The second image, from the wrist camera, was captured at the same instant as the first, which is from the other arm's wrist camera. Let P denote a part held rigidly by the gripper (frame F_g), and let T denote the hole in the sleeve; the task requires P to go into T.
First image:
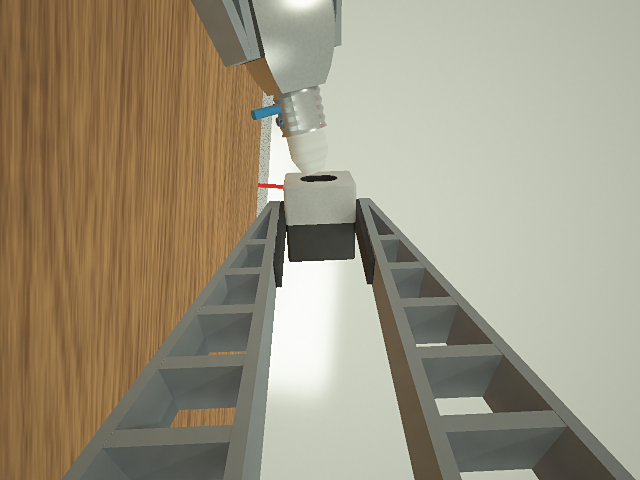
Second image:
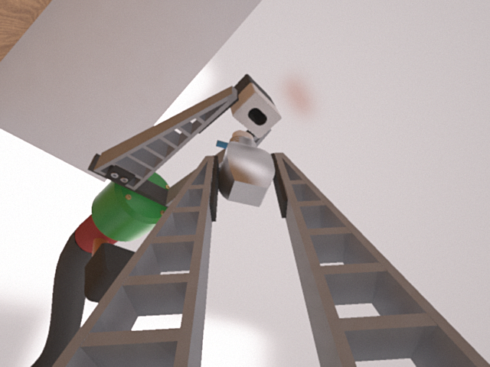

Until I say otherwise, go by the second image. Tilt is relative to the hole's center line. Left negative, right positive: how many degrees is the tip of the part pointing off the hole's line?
4.3°

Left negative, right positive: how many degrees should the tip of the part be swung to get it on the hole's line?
-4.3°

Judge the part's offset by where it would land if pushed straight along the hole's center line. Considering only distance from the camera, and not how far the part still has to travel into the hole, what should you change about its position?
Move it closer to the camera

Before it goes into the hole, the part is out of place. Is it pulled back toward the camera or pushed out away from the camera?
Pushed out

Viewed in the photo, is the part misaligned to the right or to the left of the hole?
Left

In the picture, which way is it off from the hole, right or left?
left

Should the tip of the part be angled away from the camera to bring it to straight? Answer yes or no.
no

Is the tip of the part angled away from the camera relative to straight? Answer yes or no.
yes

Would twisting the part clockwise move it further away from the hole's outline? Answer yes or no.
No

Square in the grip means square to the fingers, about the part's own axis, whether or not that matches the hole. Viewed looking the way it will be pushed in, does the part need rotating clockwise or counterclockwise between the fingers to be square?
counterclockwise

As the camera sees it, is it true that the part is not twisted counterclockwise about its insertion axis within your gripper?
Yes
